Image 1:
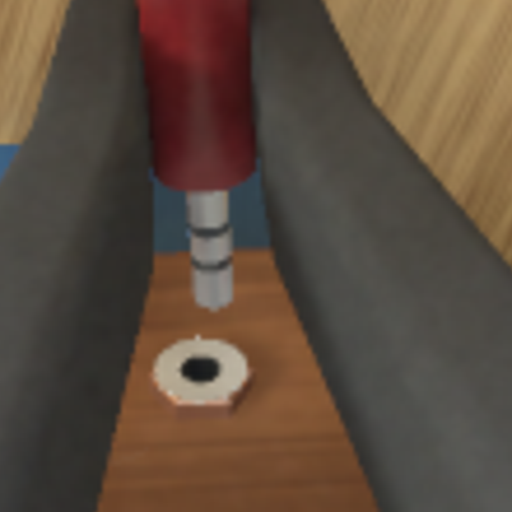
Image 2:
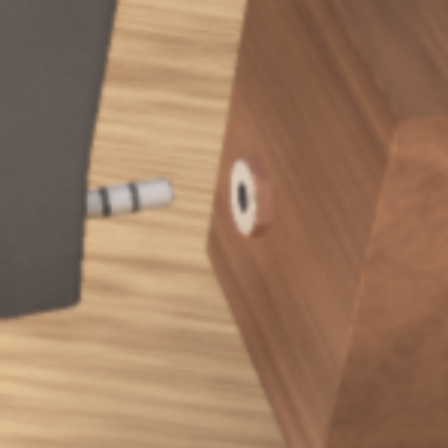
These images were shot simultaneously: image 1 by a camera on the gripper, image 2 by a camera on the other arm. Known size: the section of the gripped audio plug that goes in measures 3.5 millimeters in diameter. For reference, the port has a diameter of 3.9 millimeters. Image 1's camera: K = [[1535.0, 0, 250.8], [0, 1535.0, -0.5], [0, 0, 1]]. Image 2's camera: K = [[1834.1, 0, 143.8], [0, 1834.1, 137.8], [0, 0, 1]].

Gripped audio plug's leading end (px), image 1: [214, 300]
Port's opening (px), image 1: [201, 369]
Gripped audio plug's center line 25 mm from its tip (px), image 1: [196, 50]
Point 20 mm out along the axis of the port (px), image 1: [198, 190]
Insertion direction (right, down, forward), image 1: [0.00, 0.89, 0.46]
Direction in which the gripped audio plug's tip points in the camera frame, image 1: [0.05, 0.91, 0.41]
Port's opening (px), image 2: [242, 197]
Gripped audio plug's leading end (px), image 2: [170, 191]
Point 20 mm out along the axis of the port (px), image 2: [75, 211]
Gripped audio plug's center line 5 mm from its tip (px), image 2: [129, 198]
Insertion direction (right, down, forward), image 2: [0.96, -0.07, 0.26]
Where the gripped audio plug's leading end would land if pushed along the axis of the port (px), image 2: [240, 185]
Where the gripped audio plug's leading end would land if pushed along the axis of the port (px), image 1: [215, 374]
